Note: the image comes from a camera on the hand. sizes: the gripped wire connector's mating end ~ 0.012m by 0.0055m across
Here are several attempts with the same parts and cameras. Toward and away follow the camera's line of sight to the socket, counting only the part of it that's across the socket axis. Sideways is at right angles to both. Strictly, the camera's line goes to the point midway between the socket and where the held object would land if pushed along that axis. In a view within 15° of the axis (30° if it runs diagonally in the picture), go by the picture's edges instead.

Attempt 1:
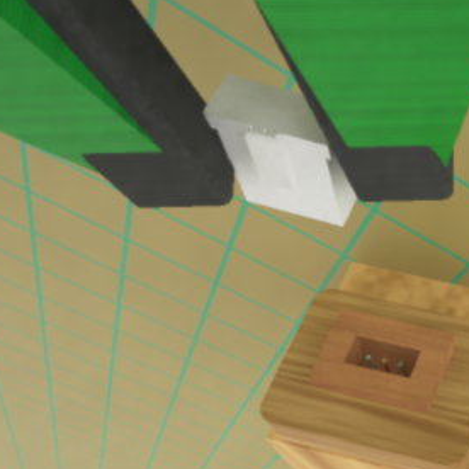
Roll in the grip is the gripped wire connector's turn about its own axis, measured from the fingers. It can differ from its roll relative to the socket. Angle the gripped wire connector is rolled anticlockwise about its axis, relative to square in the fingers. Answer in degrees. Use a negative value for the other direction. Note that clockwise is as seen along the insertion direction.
-16
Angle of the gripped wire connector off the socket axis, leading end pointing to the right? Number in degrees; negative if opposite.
-5
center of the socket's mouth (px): (382, 356)

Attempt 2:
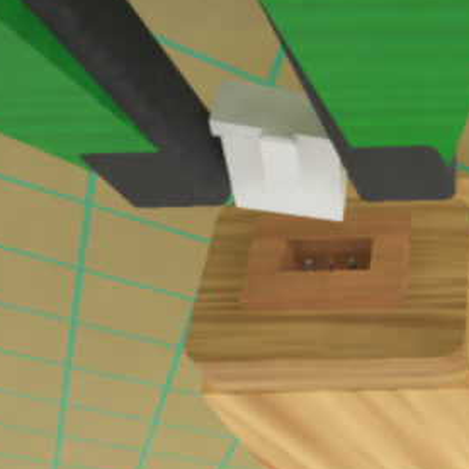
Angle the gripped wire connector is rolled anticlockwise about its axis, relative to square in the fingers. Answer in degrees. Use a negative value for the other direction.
-2
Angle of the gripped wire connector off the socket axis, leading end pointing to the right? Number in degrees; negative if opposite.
-11
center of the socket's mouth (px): (327, 254)

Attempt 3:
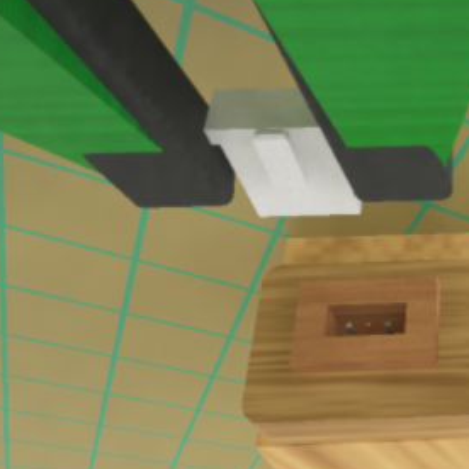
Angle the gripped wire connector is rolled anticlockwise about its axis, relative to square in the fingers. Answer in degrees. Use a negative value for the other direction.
0
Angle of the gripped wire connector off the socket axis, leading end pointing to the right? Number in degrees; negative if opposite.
0
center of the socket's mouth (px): (365, 319)

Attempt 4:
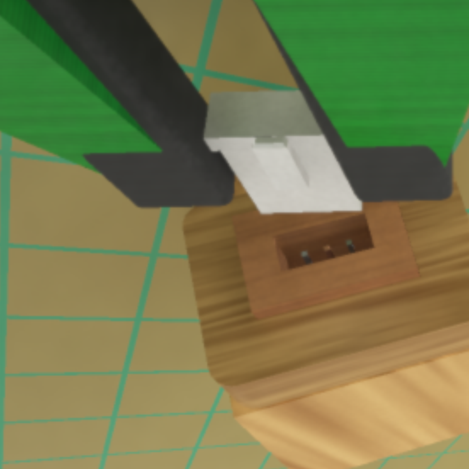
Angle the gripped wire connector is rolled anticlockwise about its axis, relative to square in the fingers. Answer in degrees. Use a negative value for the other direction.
0
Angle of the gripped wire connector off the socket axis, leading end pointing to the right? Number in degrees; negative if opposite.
2
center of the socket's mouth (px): (323, 241)

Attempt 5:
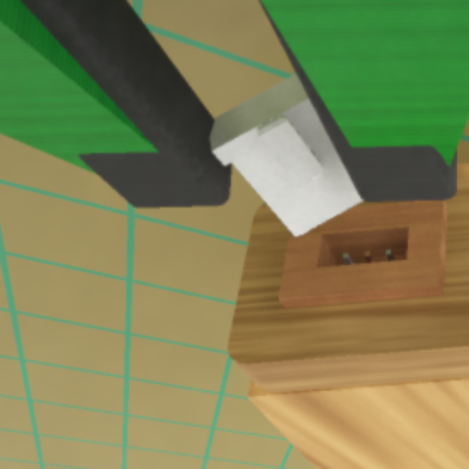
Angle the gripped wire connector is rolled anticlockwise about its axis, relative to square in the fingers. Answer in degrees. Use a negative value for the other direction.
21
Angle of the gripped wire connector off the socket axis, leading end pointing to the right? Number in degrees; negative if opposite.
9
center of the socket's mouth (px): (363, 246)

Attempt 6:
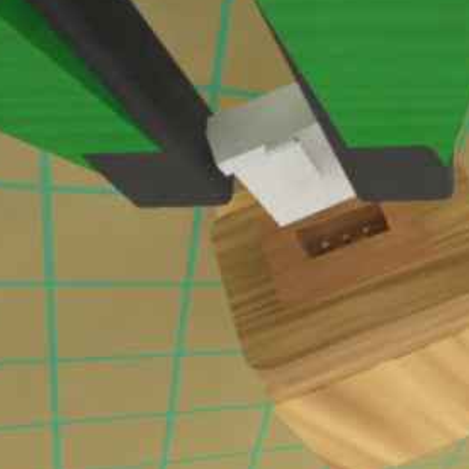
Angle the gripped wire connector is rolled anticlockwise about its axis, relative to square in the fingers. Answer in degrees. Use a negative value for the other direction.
21
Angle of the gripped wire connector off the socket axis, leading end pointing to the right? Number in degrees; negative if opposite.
6
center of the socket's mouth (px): (342, 230)

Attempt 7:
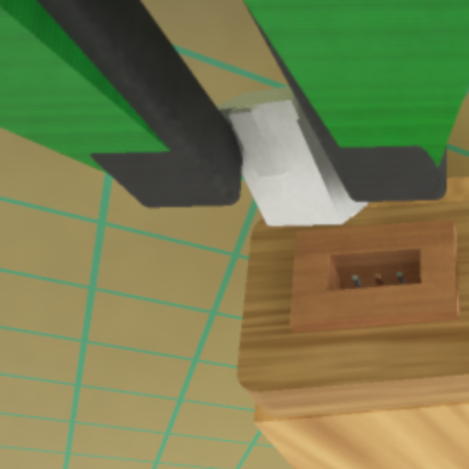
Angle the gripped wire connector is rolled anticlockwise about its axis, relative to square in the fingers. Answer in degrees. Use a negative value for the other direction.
-28
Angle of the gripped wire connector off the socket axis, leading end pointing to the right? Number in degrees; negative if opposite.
1
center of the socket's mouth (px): (374, 269)
